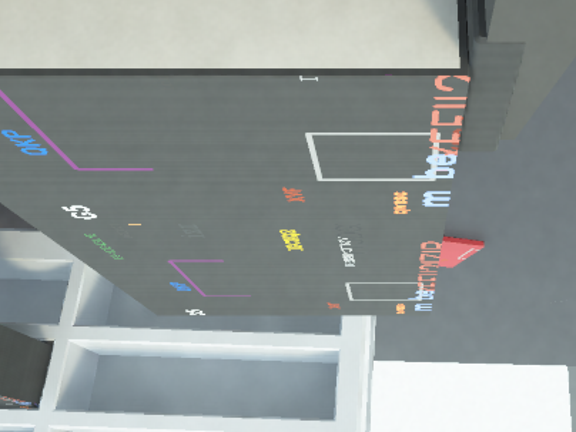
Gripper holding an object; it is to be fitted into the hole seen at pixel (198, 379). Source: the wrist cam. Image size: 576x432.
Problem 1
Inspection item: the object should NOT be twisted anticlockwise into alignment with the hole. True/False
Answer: True

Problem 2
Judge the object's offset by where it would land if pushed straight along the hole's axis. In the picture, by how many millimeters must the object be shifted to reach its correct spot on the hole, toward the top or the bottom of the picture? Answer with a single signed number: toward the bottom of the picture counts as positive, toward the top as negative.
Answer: +20 mm

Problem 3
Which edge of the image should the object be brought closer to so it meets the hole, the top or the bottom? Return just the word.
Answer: bottom

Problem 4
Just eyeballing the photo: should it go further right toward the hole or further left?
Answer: It should go further left.
